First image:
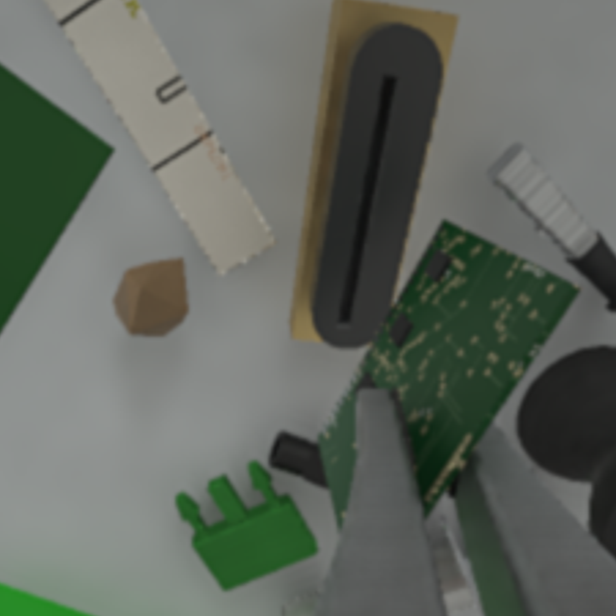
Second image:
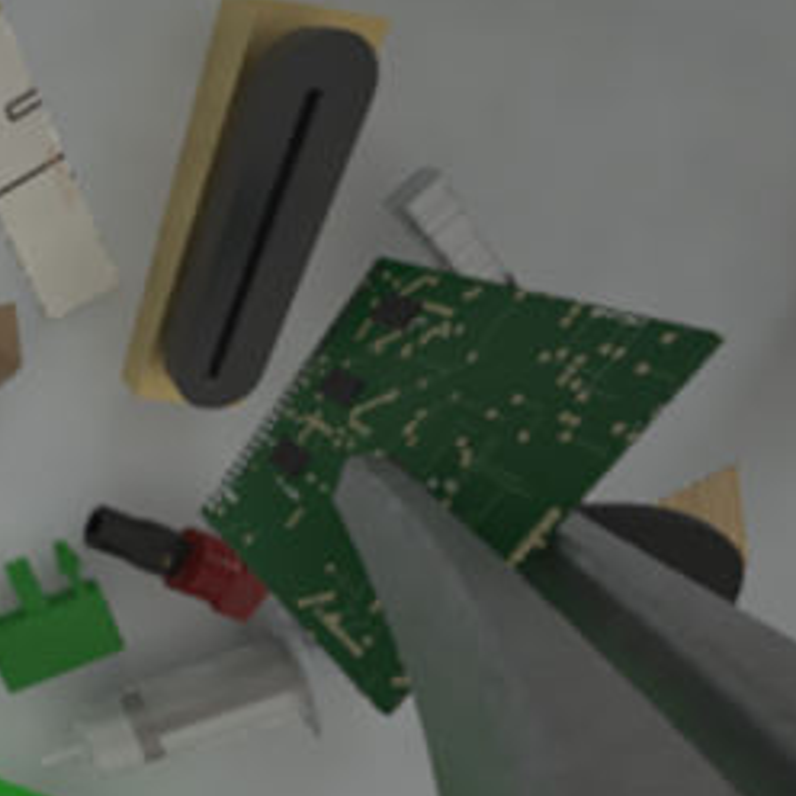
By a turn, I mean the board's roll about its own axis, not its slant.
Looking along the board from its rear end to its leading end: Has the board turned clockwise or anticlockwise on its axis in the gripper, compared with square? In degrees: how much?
29° clockwise

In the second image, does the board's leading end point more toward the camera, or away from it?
away

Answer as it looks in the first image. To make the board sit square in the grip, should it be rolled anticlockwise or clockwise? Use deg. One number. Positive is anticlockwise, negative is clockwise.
29

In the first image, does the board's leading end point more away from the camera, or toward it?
away
